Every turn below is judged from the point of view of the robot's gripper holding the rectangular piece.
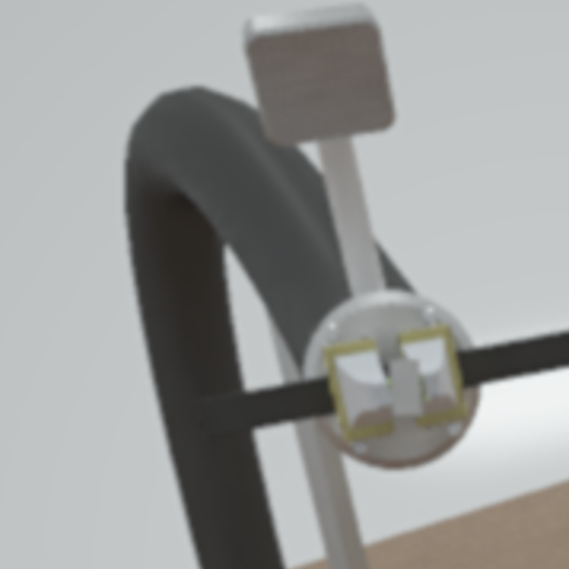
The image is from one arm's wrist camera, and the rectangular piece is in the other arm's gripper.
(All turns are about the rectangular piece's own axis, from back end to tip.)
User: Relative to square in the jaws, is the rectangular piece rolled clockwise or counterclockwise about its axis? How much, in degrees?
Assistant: Counterclockwise, 9°
